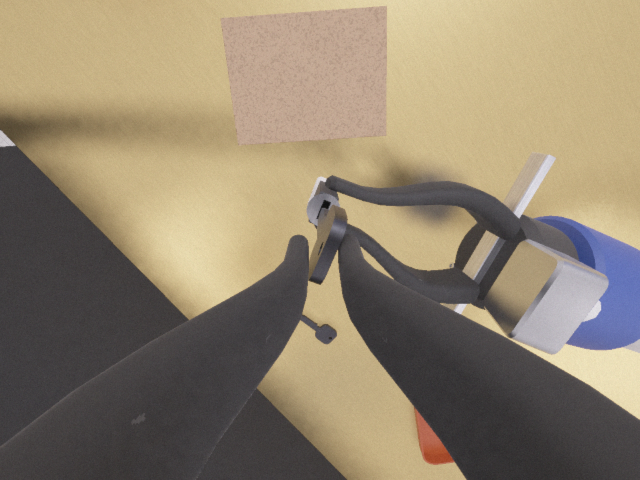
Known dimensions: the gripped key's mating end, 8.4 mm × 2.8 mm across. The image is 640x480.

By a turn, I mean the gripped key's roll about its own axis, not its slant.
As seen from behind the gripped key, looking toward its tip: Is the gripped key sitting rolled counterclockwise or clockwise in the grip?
Clockwise
